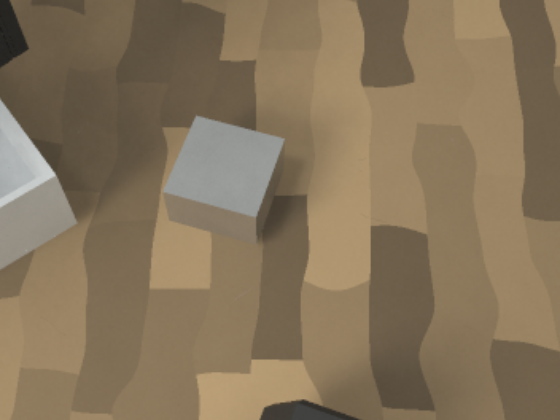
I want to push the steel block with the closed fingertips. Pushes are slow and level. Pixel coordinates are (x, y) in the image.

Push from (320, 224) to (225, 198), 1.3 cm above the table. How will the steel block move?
It slides, and turns clockwise by about 35° (seen from above).
